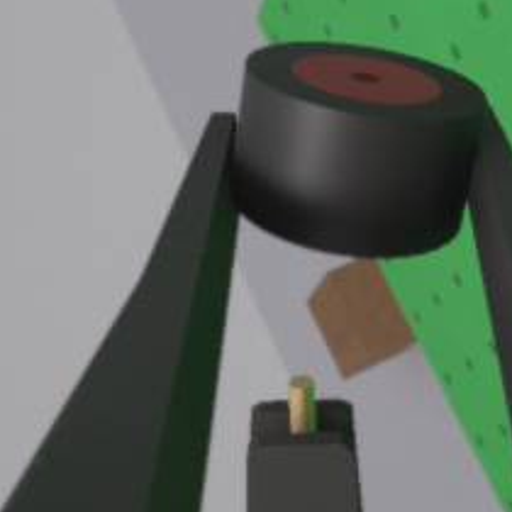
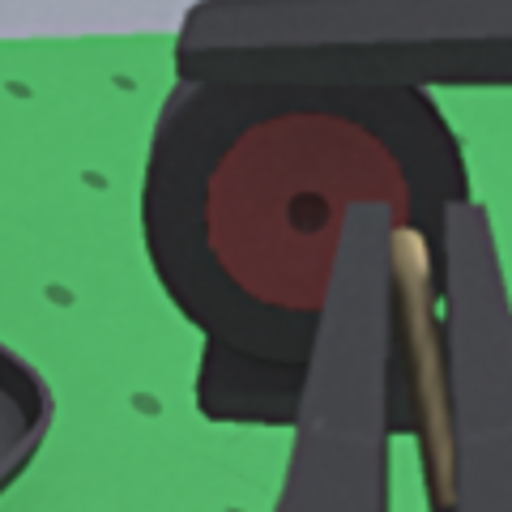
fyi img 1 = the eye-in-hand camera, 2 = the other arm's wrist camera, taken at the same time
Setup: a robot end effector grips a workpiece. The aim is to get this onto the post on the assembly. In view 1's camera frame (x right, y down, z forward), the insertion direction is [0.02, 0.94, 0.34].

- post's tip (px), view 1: (301, 382)
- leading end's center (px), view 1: (344, 208)
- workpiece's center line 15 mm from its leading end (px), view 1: (359, 119)
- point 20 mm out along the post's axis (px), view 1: (296, 269)
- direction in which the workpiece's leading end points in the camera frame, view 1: [-0.16, 0.93, 0.33]
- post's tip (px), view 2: (402, 248)
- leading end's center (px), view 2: (308, 212)
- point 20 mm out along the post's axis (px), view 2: (386, 169)
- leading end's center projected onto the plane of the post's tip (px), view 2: (319, 320)
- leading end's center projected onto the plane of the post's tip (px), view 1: (348, 353)
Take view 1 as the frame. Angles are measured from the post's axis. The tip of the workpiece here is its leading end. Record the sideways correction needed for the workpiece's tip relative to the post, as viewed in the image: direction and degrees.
Right, 10°
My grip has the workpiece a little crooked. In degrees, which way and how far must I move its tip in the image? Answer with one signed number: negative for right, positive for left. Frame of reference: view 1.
-10°
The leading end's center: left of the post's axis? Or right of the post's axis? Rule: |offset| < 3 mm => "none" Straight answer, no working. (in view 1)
right
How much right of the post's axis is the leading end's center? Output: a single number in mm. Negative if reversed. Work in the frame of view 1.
+7.8
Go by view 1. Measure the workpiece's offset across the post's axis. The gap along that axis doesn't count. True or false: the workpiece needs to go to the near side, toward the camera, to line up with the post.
True
